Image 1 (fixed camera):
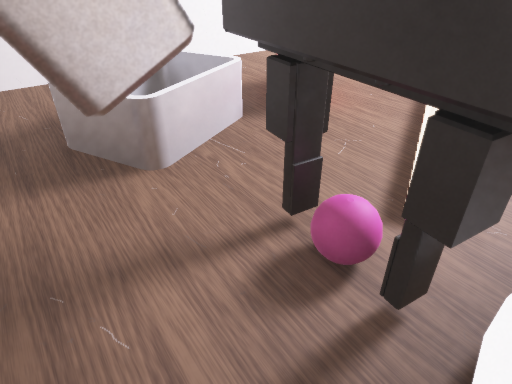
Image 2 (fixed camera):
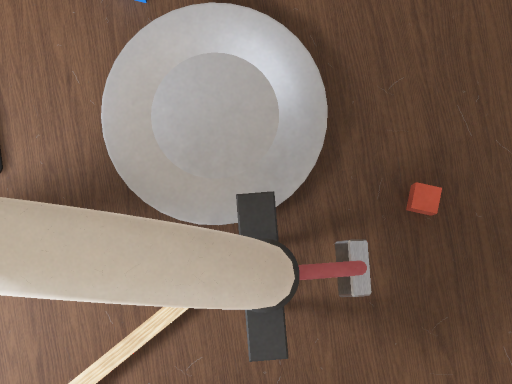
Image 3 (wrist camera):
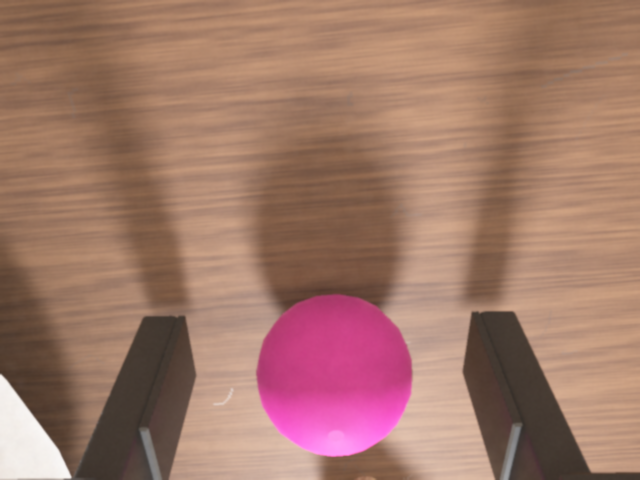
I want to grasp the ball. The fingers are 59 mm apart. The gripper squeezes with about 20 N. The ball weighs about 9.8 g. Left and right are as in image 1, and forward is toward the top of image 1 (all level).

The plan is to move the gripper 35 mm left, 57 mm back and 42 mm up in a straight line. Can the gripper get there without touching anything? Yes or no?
Yes
